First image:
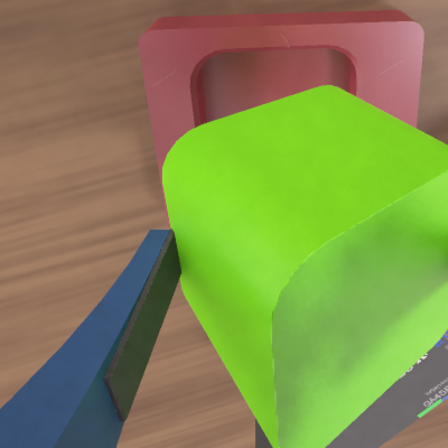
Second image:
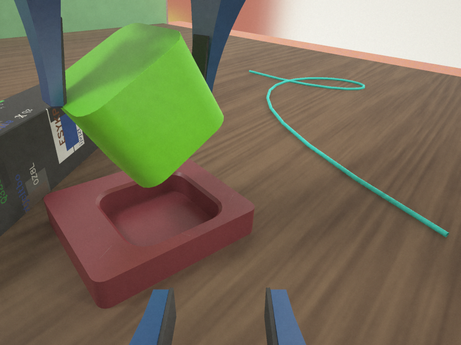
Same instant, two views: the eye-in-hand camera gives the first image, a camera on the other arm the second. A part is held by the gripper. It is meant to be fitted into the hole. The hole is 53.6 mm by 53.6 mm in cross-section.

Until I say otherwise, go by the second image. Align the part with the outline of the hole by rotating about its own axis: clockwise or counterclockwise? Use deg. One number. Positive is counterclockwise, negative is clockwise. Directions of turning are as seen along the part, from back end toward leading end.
-1

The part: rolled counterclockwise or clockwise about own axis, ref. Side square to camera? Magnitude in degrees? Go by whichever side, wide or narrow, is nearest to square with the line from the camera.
Counterclockwise, 13°

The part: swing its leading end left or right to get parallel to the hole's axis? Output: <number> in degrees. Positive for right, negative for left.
-28

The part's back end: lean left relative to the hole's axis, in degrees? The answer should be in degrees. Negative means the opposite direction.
+28

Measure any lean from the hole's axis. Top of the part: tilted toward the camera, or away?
Toward

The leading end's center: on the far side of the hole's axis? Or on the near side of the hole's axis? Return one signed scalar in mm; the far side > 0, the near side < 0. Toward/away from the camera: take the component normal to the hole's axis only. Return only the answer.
+0.3

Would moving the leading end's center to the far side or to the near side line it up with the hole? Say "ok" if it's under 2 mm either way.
ok
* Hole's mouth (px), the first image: (280, 125)
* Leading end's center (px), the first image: (271, 192)
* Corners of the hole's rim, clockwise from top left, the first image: (191, 55), (358, 48), (355, 184), (208, 197)
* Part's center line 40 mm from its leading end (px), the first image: (379, 295)
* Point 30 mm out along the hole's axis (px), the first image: (285, 174)
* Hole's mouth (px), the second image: (159, 202)
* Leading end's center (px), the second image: (163, 135)
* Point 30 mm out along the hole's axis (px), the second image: (155, 154)
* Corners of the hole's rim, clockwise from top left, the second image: (92, 196), (175, 168), (227, 209), (136, 250)
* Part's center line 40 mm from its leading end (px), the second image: (114, 69)
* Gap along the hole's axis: 40.3 mm
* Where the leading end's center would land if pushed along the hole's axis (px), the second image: (167, 201)
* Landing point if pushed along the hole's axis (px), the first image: (269, 121)
